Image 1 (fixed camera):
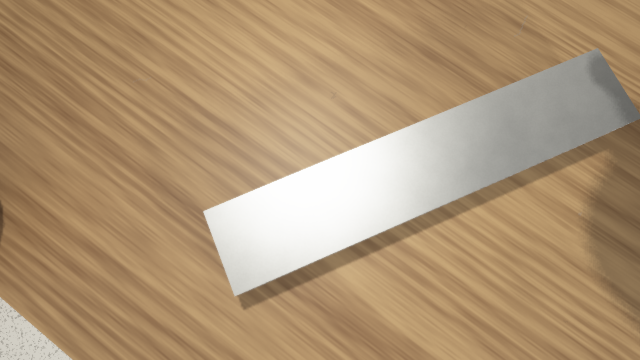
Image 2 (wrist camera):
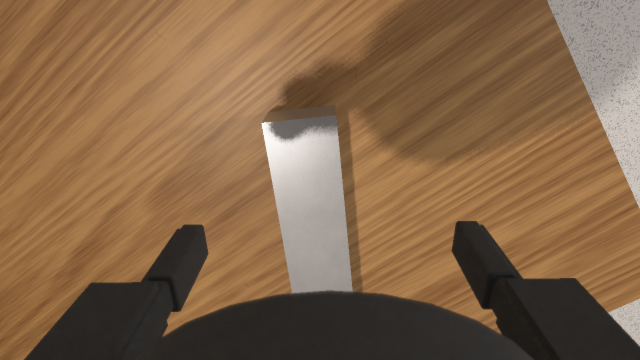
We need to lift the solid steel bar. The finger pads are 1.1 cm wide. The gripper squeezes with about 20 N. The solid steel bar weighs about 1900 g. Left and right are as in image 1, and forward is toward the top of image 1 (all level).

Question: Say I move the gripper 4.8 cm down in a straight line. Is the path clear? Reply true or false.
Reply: true
